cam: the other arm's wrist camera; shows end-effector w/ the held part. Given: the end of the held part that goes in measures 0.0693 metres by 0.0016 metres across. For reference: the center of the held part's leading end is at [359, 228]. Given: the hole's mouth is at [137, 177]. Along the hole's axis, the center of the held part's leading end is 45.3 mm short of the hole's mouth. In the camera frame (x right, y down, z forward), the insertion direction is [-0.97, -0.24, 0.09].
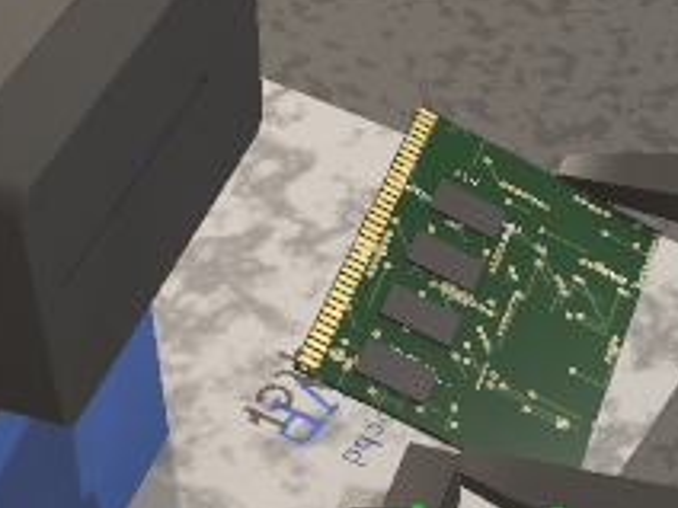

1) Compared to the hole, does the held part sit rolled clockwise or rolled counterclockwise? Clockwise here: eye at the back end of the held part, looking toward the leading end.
counterclockwise
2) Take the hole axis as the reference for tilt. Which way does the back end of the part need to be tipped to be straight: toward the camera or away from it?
The back end needs to be tipped toward the camera.
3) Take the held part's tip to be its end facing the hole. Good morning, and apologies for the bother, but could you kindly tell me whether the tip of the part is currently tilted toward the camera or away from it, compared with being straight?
Toward
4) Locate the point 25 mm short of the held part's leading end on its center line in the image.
[475, 288]
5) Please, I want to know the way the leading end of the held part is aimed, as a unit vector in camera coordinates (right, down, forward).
[-0.88, -0.43, -0.18]
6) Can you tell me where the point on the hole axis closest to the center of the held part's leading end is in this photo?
[359, 229]
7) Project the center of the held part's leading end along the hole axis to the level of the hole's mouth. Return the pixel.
[137, 176]
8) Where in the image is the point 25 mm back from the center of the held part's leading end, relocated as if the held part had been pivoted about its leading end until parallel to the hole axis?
[485, 258]
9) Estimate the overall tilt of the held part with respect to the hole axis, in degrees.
20
